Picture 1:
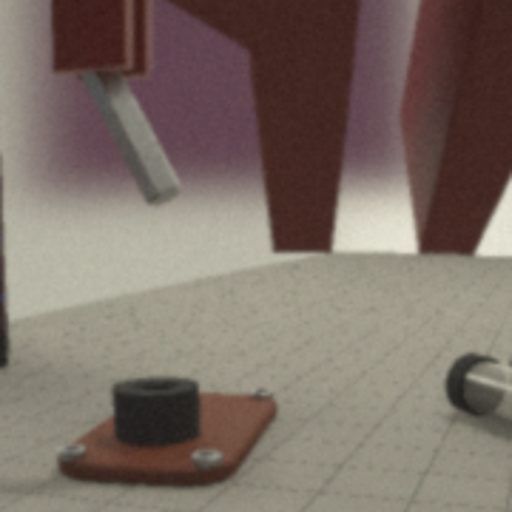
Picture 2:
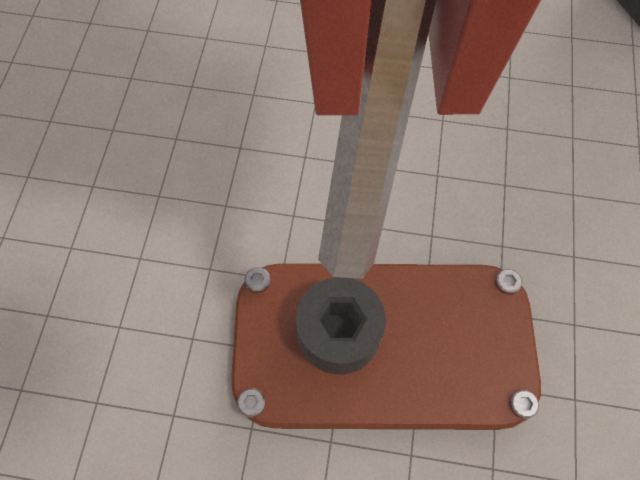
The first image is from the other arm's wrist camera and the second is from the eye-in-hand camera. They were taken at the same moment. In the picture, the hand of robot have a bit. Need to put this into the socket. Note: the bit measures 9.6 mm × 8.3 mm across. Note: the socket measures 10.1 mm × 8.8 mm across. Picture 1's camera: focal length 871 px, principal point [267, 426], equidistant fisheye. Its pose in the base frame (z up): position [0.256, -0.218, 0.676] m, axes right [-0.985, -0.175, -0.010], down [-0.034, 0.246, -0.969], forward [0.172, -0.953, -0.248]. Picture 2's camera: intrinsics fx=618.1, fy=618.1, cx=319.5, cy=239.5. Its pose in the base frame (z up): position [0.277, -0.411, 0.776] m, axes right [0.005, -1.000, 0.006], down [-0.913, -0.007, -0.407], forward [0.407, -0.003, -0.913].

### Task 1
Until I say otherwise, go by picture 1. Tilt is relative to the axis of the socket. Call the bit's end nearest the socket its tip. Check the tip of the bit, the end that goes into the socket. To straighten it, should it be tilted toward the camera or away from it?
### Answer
Away from it
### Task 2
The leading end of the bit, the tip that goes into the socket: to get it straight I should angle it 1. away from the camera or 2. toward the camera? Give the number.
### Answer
1
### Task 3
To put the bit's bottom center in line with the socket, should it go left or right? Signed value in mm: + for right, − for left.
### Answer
-4
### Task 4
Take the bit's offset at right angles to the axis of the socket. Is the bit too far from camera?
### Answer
No
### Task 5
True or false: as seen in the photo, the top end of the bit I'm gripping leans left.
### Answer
True
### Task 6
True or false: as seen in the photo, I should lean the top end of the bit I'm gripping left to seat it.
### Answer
False
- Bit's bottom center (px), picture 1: [165, 198]
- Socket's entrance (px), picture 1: [155, 385]
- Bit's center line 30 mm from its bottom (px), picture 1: [111, 94]
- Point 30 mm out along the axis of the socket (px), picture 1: [151, 262]
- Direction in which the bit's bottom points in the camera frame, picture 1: [0.46, 0.89, 0.02]
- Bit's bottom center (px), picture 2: [345, 264]
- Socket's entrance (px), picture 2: [340, 318]
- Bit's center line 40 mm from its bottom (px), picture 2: [393, 28]
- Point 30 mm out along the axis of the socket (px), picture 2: [346, 273]
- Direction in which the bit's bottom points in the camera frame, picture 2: [-0.13, 0.79, 0.60]
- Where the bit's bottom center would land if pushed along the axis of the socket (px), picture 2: [337, 335]
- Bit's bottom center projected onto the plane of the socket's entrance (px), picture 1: [170, 386]
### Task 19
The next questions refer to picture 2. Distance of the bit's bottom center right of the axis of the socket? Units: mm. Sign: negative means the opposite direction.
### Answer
0
